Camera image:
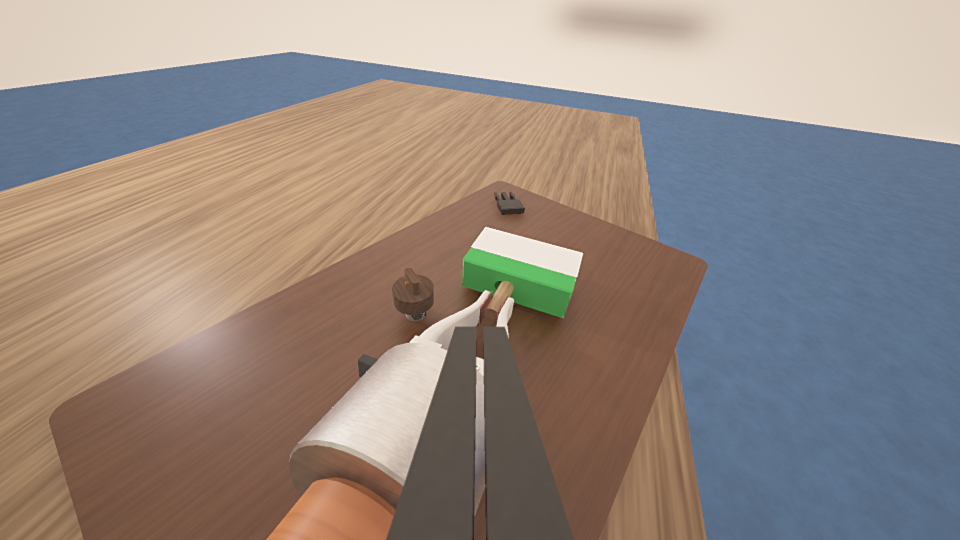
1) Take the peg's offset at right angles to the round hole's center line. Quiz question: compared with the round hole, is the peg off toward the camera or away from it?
Toward it
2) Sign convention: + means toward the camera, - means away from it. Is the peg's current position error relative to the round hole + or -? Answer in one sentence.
The error is +.
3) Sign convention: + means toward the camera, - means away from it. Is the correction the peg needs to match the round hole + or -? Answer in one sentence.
The correction is -.
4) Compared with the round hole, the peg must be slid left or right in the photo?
Left
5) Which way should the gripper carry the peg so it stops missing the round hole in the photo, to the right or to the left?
It should carry it to the left.
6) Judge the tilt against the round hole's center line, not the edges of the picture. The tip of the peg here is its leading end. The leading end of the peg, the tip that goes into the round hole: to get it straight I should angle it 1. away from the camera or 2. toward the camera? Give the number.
2
